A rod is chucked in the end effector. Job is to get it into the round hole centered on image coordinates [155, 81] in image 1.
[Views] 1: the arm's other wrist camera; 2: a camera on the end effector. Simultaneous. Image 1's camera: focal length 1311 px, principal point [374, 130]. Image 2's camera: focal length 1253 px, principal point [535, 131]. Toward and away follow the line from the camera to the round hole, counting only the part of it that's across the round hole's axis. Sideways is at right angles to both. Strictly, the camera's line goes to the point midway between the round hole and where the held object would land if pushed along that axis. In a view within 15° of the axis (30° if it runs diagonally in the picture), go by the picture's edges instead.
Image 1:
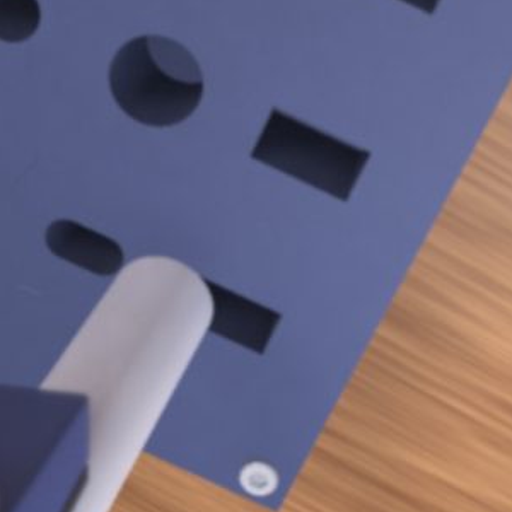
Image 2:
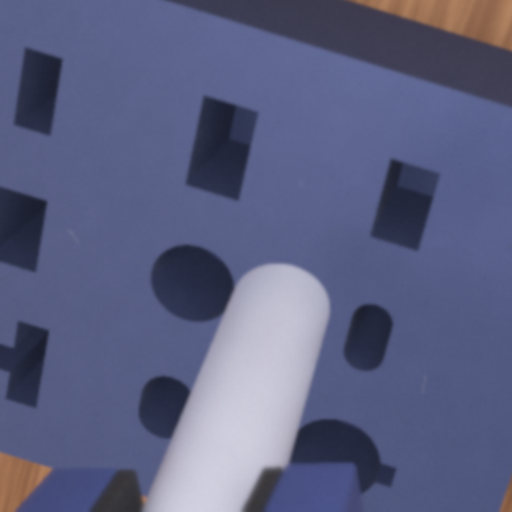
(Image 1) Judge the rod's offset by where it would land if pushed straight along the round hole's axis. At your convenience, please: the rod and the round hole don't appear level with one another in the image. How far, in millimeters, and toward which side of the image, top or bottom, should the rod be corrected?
Toward the top, 24 mm

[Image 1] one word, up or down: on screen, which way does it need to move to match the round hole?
up

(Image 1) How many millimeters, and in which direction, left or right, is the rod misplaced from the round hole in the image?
6 mm, right

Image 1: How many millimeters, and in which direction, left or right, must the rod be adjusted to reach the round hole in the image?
6 mm, left

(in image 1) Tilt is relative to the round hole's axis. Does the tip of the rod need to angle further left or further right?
Further left

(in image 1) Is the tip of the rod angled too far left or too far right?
Too far right

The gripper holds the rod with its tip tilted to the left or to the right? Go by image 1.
The tip is tilted to the right.

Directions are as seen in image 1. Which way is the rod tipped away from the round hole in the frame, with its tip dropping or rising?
rising

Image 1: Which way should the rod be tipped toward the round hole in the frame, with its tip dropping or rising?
dropping

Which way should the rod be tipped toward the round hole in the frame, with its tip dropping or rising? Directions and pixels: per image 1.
dropping
